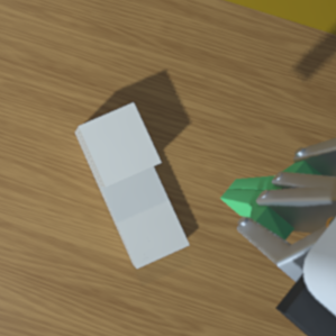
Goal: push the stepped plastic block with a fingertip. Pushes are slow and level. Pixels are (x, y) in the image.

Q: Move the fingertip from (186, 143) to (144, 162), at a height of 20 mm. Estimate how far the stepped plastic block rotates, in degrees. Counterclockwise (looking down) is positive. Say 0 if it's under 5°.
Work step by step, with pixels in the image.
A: In the image, it goes mostly left.
The center of mass is at (124, 170).
The push's line passes through the center of mass.
Pushing left, through the center of mass, slides it with almost no turn.
Answer: 0
